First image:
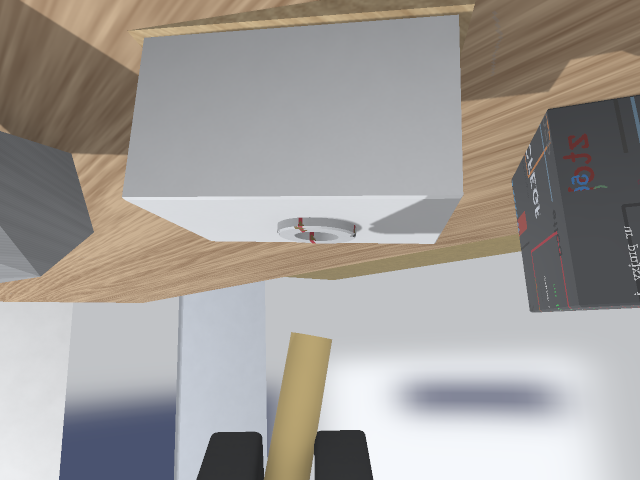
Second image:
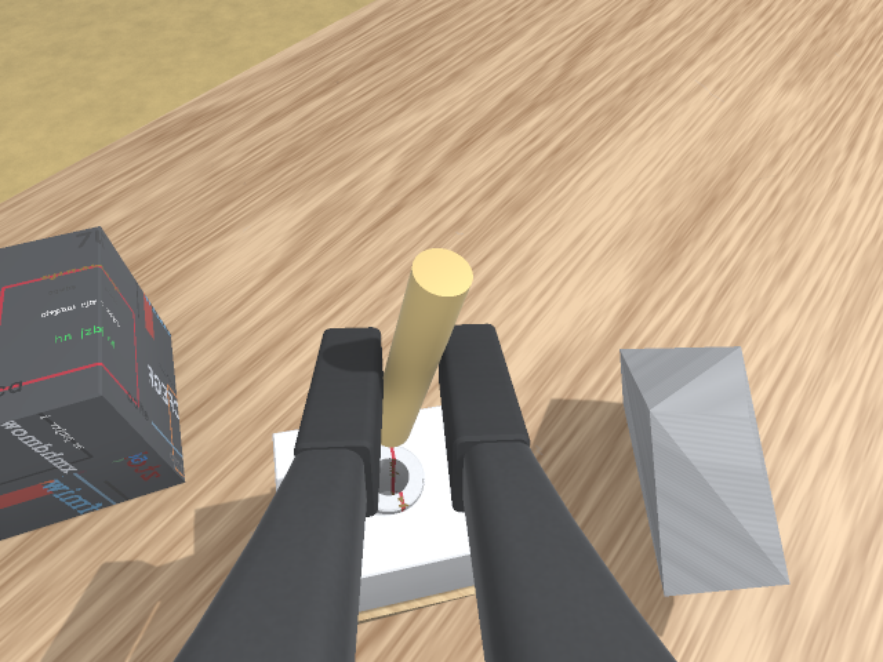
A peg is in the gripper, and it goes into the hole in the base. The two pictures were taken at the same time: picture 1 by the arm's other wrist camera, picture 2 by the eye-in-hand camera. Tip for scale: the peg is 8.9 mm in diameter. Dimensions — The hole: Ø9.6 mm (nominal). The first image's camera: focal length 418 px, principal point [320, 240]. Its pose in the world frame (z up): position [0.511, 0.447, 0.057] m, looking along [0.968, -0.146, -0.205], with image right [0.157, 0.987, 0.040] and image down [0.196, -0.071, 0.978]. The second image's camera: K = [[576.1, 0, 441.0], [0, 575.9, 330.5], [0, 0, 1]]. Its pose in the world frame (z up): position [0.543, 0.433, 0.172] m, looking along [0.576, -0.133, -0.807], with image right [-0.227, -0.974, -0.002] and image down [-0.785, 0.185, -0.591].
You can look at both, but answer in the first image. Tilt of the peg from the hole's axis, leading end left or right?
Right
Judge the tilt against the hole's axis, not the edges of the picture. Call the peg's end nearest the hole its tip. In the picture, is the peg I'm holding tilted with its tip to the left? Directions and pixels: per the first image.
No
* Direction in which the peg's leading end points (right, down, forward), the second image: [-0.21, 0.55, 0.81]
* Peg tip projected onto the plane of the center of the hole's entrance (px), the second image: [389, 468]
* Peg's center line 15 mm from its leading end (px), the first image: [298, 410]
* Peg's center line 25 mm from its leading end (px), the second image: [409, 371]
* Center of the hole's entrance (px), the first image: [316, 236]
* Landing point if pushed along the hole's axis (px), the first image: [316, 238]
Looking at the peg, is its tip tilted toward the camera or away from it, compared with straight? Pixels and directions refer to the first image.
away
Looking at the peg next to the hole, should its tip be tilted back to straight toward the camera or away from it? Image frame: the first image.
Its tip should be tilted back toward the camera.
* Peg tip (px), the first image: [311, 335]
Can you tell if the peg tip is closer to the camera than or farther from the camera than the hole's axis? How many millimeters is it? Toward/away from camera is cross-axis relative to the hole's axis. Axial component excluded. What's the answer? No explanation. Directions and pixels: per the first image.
2 mm farther
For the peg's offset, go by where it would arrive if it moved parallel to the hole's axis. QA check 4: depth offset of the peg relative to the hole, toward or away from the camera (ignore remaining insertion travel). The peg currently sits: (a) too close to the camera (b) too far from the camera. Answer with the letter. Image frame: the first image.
b
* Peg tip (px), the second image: [390, 428]
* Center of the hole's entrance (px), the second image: [389, 476]
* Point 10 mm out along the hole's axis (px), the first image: [314, 282]
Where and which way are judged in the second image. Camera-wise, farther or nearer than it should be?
Farther
